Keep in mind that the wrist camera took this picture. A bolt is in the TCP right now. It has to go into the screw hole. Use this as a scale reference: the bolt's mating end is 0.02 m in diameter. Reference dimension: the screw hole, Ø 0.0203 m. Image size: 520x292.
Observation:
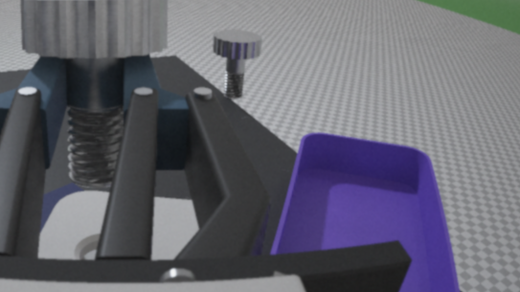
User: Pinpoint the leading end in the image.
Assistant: (97, 177)
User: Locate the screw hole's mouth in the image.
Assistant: (104, 251)
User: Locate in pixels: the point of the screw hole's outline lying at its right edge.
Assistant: (130, 250)
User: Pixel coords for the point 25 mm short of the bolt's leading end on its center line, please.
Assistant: (95, 109)
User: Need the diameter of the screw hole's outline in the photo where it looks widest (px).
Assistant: 51
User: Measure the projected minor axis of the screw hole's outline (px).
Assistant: 33
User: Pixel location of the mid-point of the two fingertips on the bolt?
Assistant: (96, 73)
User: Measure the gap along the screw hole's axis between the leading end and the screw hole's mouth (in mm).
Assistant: 37
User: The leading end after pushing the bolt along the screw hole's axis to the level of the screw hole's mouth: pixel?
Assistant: (99, 255)
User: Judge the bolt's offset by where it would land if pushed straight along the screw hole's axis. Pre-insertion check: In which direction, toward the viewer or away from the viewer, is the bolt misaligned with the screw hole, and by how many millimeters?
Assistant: Toward the viewer, 2 mm
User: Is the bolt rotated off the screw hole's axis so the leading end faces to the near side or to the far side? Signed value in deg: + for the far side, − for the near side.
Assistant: -8.9
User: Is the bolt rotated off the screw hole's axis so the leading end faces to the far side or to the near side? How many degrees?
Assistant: 8.9 degrees to the near side
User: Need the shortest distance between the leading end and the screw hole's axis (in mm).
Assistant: 3
